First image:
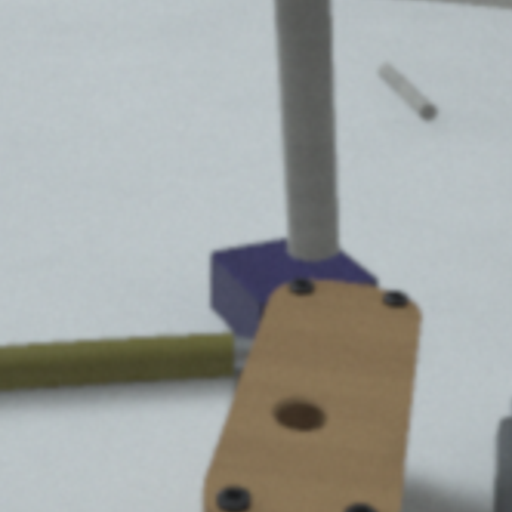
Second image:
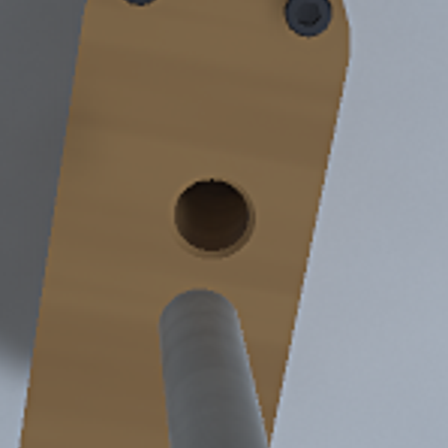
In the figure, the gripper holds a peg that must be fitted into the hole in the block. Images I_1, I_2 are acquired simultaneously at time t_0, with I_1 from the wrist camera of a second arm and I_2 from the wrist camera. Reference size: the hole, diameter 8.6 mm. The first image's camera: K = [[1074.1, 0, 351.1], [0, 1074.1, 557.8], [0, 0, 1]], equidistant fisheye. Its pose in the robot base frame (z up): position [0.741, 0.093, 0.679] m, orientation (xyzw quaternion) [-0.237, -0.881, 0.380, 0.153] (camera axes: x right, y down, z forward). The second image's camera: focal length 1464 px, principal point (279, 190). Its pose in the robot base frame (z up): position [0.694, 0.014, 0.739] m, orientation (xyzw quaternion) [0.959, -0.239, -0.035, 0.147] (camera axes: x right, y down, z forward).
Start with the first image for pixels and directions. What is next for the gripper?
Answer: Tilt the peg's back end 6.5° to the right, pivoting on its tip. Shift the peg 1.2 mm nearer to the camera. Then push it straight in.
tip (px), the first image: (314, 249)
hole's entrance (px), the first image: (302, 413)
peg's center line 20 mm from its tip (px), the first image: (308, 123)
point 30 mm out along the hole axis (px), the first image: (314, 247)
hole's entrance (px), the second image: (211, 217)
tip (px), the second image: (198, 327)
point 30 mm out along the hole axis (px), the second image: (198, 318)
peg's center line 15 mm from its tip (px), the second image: (210, 395)
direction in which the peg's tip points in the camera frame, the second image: [-0.12, -0.30, 0.95]
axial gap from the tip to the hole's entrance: 29.1 mm
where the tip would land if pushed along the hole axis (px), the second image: (211, 227)
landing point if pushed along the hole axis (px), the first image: (301, 409)
